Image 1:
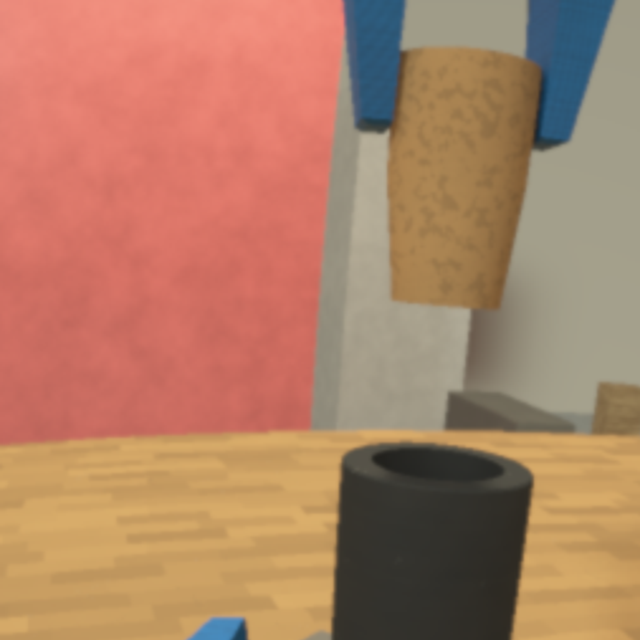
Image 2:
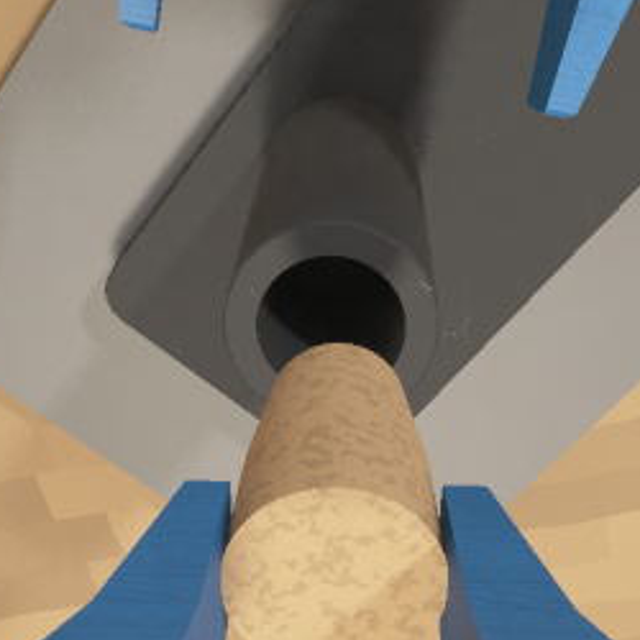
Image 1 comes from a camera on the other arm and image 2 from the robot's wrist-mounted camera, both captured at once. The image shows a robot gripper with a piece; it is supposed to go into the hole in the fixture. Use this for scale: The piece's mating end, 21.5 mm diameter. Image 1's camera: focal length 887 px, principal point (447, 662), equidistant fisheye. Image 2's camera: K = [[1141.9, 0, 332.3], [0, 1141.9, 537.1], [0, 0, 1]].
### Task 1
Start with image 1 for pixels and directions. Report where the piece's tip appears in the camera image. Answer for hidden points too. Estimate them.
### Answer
(445, 303)
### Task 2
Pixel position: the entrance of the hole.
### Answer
(438, 463)
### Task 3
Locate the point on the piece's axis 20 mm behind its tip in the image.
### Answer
(456, 180)
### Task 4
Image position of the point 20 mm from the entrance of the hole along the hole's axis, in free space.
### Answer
(450, 344)
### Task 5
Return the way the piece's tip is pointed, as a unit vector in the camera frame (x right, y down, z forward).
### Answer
[-0.09, 0.90, 0.44]
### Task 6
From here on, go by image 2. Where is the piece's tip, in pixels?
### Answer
(337, 405)
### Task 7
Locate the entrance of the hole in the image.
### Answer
(331, 328)
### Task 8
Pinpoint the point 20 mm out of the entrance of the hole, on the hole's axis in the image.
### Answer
(327, 387)
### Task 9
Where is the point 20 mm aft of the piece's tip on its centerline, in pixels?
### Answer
(336, 485)
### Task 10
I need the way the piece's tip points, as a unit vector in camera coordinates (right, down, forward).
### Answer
[0.01, -0.55, 0.83]
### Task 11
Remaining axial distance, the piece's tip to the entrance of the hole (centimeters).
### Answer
2.65 cm
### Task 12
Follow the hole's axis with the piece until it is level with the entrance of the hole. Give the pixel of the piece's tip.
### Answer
(341, 324)
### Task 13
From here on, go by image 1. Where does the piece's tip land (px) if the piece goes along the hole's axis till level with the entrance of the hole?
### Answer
(429, 464)
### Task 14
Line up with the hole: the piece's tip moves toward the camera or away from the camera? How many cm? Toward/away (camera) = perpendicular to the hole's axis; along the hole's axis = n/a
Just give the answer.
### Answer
Away, 0.10 cm
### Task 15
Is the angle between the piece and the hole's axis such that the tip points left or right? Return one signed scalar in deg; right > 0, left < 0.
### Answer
1
